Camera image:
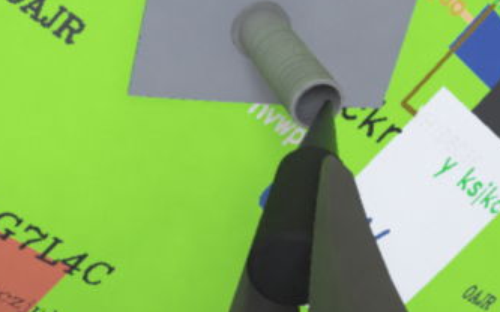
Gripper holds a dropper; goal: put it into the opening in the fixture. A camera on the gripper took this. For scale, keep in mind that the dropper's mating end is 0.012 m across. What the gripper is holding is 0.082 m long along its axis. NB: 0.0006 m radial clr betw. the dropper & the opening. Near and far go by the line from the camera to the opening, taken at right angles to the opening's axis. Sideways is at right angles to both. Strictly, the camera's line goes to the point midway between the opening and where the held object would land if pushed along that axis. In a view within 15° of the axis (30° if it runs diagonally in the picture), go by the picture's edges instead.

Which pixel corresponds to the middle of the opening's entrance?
[318, 105]
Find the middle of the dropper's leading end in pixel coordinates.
[328, 103]
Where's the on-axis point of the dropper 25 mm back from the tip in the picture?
[320, 140]
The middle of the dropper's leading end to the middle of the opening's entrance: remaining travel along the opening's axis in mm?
3 mm
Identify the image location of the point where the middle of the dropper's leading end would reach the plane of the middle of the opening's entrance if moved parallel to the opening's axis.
[324, 98]
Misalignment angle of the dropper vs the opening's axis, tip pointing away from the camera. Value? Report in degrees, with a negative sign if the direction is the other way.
26
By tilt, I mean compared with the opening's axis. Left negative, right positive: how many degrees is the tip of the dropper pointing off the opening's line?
16°
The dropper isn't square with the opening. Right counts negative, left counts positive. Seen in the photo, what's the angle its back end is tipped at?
16°
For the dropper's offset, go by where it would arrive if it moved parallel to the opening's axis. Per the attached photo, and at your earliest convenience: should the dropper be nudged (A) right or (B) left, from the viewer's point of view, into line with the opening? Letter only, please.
B
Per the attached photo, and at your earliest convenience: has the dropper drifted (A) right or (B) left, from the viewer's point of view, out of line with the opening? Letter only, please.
A
